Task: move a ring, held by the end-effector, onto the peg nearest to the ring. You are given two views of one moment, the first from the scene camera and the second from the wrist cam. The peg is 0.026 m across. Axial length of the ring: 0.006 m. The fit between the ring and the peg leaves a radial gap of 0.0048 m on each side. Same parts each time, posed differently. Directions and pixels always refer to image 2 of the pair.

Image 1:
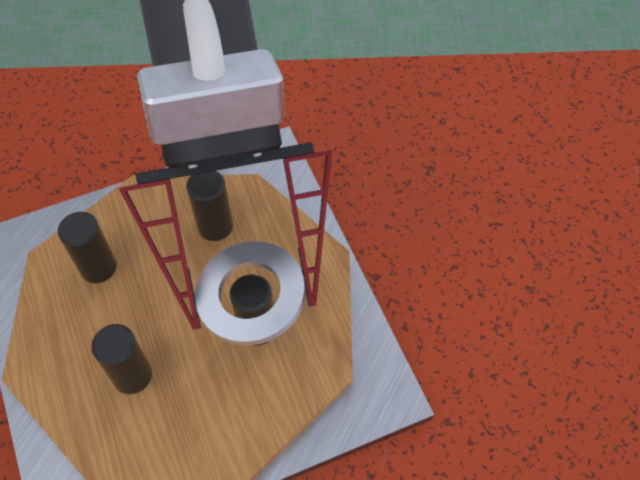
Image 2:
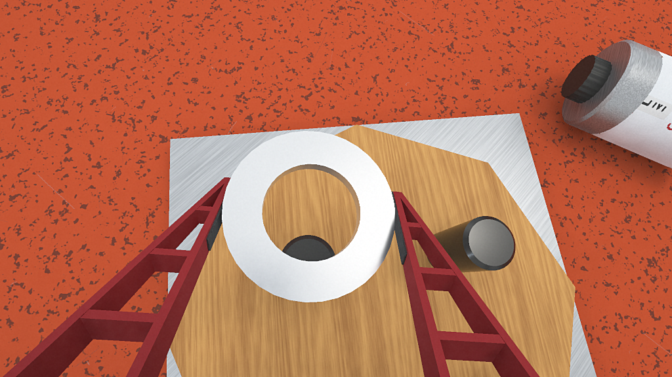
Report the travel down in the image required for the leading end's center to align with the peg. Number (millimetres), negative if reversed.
17
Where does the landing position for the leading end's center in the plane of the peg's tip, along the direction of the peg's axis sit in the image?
(310, 226)

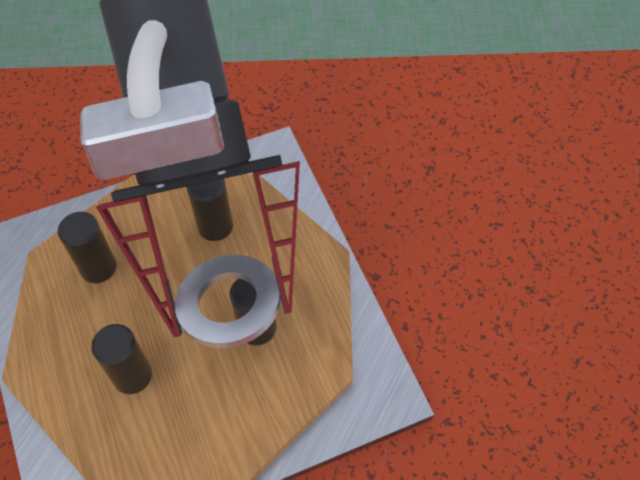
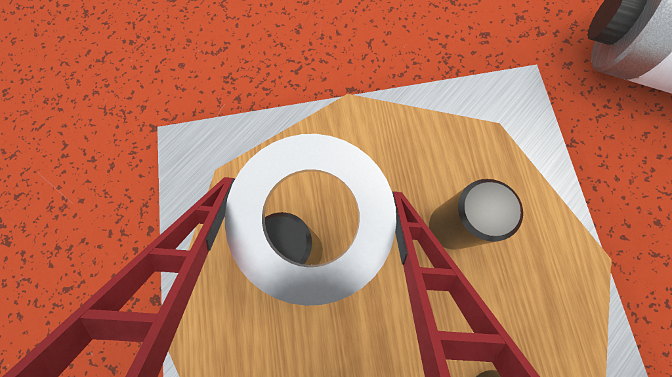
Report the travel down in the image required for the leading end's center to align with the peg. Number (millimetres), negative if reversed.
9
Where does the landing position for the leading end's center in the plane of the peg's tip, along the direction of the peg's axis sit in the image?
(314, 221)

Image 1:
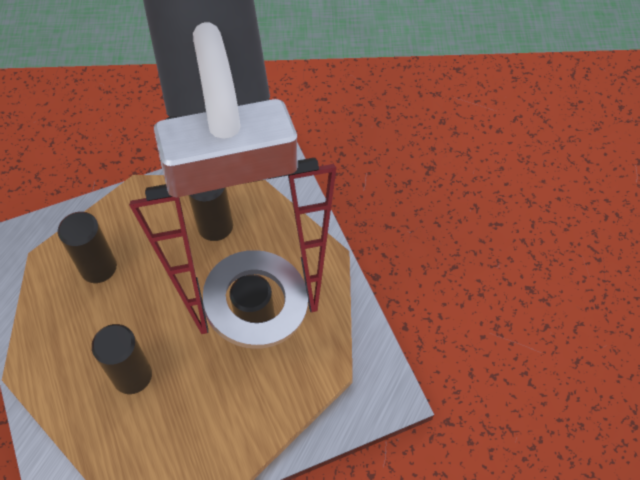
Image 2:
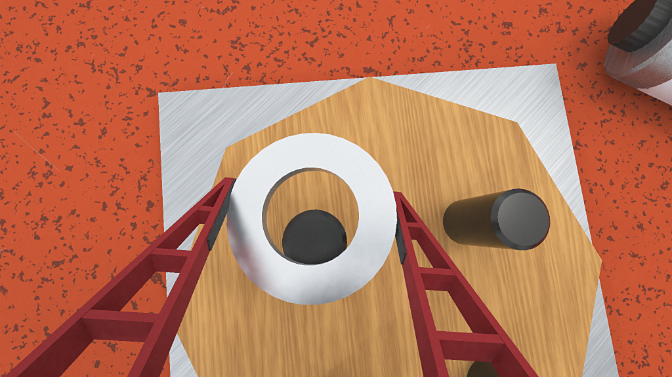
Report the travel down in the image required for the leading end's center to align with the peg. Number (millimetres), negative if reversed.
10
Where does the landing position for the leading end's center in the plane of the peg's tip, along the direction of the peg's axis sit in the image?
(312, 217)

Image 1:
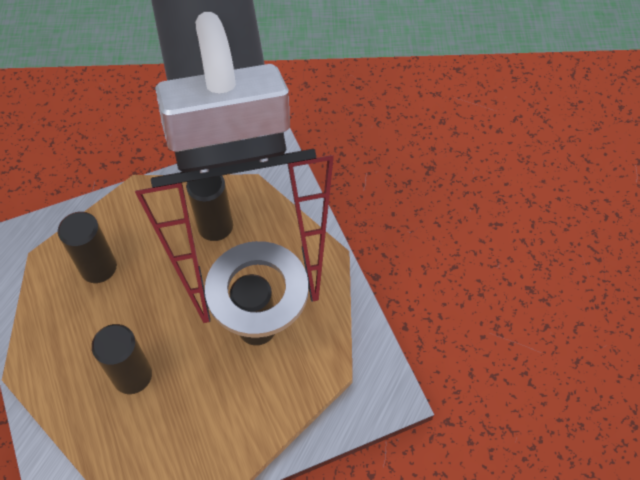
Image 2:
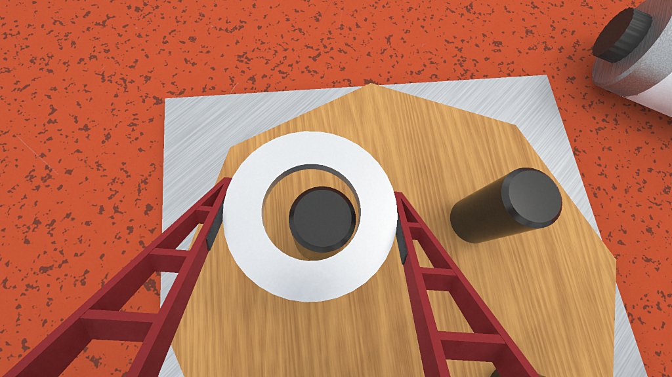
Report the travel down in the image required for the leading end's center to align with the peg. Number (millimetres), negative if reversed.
1
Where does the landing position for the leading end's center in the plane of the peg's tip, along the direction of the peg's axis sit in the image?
(311, 214)

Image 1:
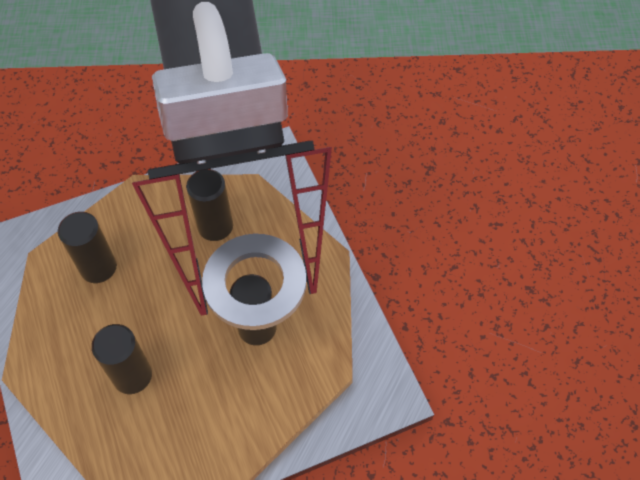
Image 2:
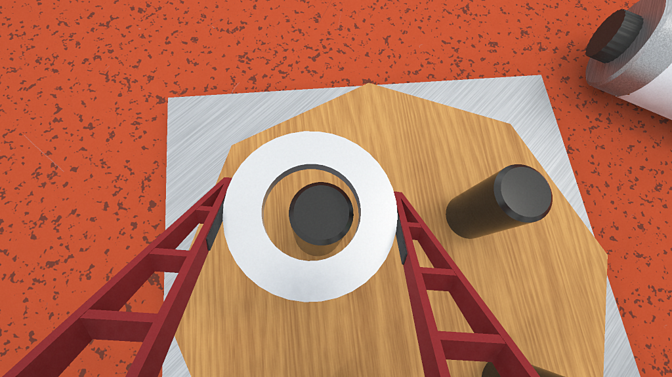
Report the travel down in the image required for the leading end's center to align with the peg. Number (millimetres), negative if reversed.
-2
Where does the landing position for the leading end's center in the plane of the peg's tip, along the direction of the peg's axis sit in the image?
(311, 216)

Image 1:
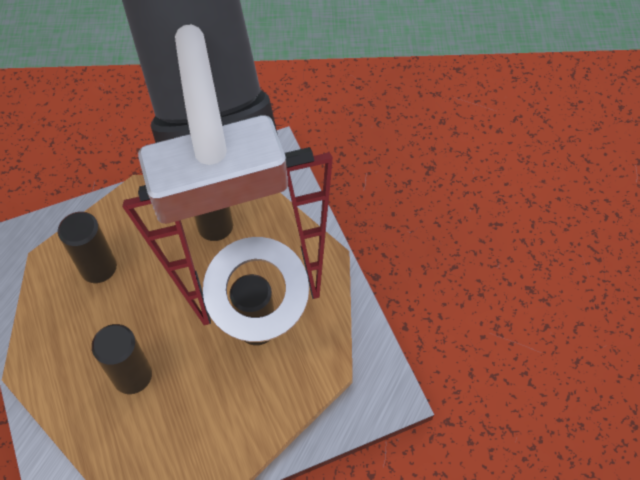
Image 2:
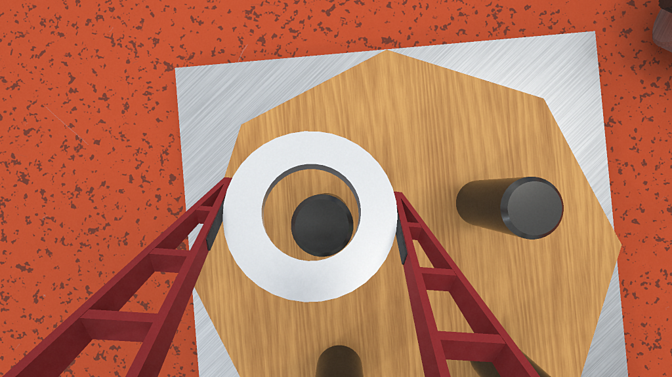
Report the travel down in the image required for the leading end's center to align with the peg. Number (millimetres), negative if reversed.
6
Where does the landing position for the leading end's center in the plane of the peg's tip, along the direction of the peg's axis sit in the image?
(313, 211)
